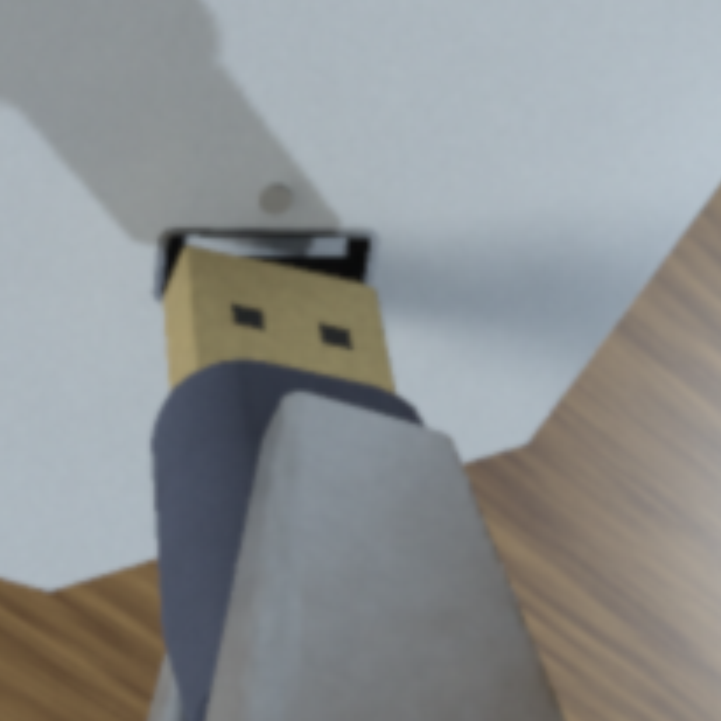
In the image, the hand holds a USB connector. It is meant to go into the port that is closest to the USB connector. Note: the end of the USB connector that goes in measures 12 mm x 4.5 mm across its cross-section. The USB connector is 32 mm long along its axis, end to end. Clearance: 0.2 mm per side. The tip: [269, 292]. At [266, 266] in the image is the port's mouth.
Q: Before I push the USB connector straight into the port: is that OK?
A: No. Roll the USB connector 15 degrees anticlockwise, as seen from its back end. Then push it straight in.

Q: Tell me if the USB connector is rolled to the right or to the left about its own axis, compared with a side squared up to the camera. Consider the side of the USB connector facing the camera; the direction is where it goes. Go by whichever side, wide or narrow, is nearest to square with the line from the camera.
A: right

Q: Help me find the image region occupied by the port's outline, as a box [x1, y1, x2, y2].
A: [160, 234, 372, 297]

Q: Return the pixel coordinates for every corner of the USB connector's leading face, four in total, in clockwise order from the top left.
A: [185, 241], [377, 285], [350, 341], [161, 299]

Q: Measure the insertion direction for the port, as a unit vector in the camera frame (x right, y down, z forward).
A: [-0.14, -0.55, 0.83]

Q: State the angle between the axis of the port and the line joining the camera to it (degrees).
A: 40 degrees

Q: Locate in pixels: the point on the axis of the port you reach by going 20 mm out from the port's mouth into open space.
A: [308, 506]

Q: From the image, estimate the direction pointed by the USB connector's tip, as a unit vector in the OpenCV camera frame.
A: [-0.11, -0.54, 0.83]

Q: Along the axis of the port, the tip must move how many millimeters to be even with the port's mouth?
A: 2.4 mm

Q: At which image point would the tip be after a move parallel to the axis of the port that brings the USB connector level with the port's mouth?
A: [265, 266]

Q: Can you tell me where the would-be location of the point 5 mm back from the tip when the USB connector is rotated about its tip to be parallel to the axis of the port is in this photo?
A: [279, 348]

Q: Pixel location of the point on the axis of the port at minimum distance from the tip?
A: [270, 292]
